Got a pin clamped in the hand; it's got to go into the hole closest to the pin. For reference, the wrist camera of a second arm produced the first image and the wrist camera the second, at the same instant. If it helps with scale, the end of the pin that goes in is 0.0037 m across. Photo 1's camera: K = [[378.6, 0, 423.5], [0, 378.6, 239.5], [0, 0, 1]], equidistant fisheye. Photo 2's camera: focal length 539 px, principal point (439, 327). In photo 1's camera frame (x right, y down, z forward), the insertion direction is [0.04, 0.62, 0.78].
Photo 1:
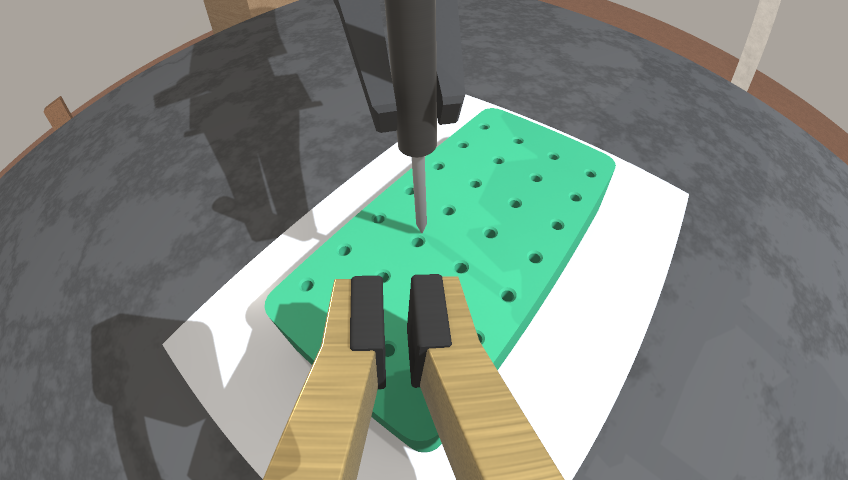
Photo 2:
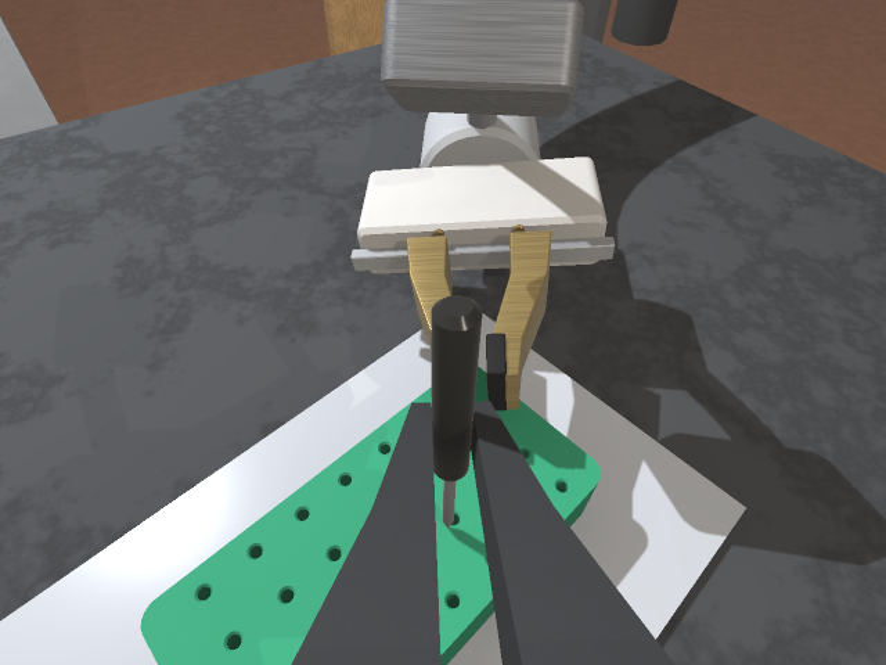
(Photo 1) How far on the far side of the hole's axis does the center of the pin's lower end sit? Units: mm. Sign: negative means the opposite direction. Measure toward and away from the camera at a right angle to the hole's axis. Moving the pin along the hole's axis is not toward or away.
3.3

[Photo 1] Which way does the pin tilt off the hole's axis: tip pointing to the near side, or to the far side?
far side

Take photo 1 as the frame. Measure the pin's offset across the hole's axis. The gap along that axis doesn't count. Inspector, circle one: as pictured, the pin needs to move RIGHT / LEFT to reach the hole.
Left

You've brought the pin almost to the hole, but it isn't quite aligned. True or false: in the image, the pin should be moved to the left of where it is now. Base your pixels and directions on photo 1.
True
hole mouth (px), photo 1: (417, 240)
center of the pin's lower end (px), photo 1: (422, 232)
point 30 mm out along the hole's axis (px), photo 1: (411, 175)
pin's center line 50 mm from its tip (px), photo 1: (415, 115)
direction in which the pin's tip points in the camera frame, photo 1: [0.03, 0.58, 0.81]
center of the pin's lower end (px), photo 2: (447, 527)
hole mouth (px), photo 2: (453, 518)
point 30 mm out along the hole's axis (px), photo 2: (457, 478)
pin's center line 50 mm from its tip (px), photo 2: (451, 445)
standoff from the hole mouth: 0.2 mm
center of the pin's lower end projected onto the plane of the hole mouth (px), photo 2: (447, 527)
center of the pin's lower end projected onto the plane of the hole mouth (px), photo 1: (422, 233)

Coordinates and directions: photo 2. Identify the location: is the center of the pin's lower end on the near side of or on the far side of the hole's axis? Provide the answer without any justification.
near side

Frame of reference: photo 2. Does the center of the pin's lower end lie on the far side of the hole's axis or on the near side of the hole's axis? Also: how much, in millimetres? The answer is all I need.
near side, 3.3 mm
